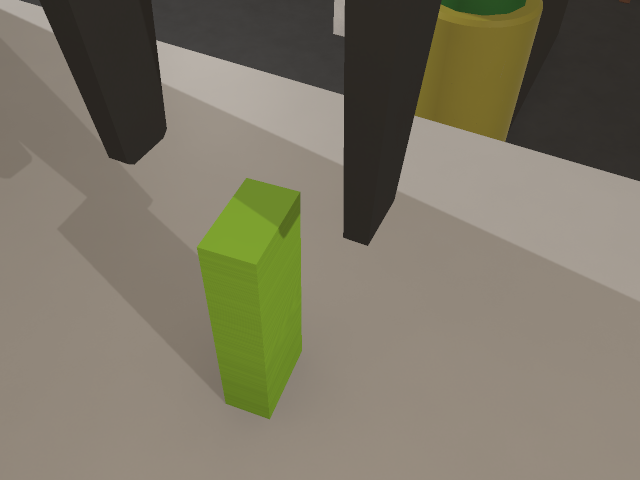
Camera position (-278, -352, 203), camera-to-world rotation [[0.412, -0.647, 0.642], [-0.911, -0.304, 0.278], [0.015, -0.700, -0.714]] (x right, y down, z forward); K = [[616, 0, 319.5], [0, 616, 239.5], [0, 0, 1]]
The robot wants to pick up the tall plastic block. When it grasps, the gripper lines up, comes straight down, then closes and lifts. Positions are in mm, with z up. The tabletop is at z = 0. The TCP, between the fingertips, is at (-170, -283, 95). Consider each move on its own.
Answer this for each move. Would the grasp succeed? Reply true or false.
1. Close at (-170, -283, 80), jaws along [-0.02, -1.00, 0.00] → true
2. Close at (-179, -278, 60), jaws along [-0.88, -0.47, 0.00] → true
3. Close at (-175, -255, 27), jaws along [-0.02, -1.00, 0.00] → false
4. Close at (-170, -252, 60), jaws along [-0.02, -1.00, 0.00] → false
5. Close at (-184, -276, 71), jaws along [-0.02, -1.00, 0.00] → true
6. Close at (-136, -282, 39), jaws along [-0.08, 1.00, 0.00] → false
